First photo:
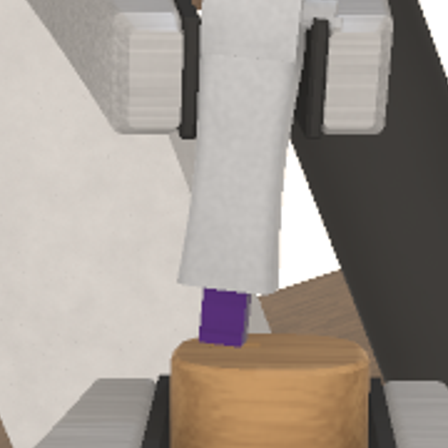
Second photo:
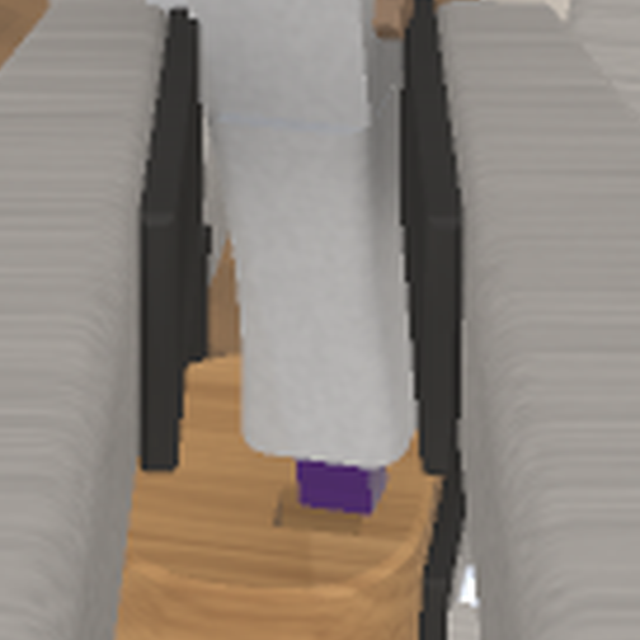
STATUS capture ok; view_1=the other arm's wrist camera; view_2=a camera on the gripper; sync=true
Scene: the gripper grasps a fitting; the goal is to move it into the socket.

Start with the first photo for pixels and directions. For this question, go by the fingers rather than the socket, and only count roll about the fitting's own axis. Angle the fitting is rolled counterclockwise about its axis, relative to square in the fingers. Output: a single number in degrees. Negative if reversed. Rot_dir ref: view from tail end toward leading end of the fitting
-18

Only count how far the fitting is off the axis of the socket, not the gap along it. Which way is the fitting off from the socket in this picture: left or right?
left

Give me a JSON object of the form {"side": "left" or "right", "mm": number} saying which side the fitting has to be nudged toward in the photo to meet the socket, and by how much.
{"side": "right", "mm": 1}

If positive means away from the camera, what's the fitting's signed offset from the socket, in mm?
-1 mm

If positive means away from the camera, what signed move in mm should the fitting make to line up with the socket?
+1 mm

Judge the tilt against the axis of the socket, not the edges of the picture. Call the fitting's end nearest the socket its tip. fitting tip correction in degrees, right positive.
5

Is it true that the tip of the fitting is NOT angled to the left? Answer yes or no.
no
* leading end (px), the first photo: (222, 342)
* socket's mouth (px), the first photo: (235, 344)
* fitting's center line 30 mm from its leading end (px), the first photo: (253, 35)
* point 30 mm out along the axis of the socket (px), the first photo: (237, 37)
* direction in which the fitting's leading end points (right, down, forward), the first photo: [-0.10, 0.98, 0.18]
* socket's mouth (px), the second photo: (320, 510)
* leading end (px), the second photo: (344, 495)
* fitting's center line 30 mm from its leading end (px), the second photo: (299, 52)
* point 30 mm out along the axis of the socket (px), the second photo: (326, 71)
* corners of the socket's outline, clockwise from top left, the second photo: (282, 485), (367, 495), (358, 535), (272, 526)
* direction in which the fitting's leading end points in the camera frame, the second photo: [0.08, 0.84, 0.53]
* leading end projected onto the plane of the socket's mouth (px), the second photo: (344, 500)
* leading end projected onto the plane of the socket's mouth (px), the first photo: (222, 346)

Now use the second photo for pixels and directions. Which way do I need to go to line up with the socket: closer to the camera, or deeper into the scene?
Closer to the camera.

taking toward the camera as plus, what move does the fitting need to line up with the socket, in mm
+1 mm
